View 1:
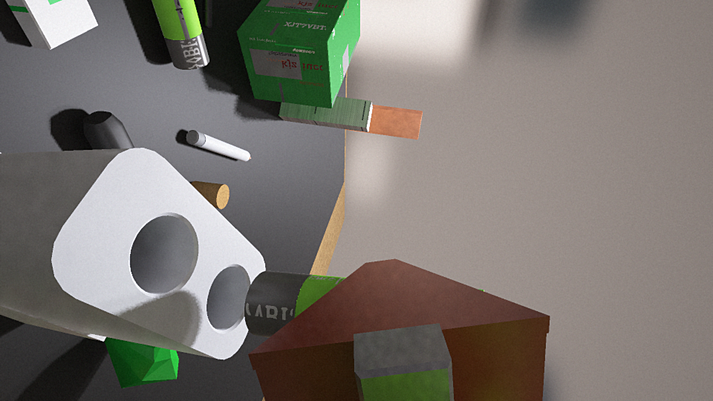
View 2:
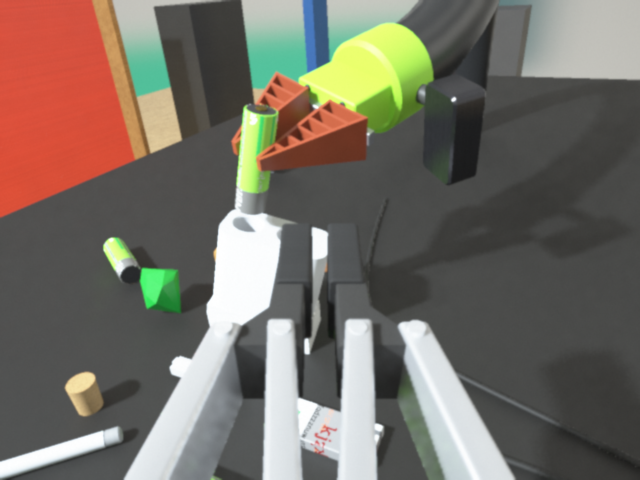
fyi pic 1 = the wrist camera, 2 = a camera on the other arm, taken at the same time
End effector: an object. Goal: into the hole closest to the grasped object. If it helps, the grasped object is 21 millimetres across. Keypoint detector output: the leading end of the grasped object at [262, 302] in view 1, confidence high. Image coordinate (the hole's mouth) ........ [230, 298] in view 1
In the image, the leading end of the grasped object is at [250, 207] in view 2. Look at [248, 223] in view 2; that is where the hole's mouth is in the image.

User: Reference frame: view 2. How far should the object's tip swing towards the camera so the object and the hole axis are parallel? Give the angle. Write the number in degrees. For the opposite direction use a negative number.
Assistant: 0
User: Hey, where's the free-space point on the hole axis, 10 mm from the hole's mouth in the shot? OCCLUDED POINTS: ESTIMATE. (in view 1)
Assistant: [255, 301]
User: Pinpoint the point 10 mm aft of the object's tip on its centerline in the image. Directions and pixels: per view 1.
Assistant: [289, 305]
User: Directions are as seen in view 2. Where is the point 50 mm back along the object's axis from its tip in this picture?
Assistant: [258, 140]
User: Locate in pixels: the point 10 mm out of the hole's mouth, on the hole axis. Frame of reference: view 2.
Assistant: [249, 211]
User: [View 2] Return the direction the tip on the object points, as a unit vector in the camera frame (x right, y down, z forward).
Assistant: [-0.18, 0.83, 0.54]
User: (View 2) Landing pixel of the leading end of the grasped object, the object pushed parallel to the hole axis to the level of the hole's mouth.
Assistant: [248, 223]
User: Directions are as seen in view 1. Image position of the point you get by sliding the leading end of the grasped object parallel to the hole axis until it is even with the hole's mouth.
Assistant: [230, 298]
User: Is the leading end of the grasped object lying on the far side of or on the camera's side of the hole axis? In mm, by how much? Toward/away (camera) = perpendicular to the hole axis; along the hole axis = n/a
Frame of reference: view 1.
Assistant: 0 mm
